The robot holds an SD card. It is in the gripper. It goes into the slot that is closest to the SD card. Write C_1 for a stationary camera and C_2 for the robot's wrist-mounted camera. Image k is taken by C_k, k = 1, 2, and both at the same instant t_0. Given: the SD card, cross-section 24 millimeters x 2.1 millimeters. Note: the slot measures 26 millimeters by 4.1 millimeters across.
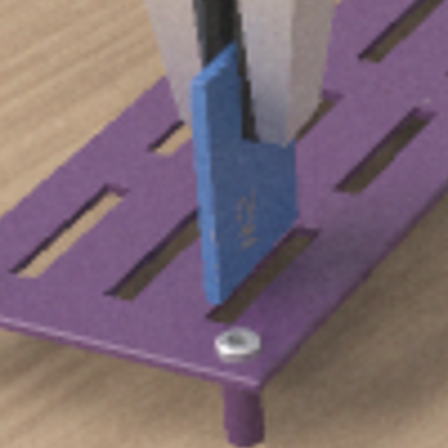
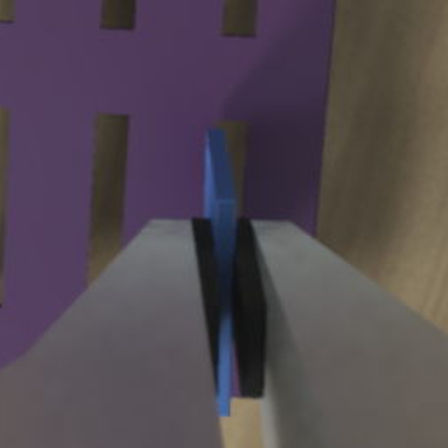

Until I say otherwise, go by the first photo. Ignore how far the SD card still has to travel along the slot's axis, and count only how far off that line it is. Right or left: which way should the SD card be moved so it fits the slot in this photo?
right
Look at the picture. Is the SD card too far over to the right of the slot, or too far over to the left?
left
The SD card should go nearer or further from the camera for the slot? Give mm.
Nearer, 1 mm.
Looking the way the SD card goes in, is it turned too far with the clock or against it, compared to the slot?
Against it
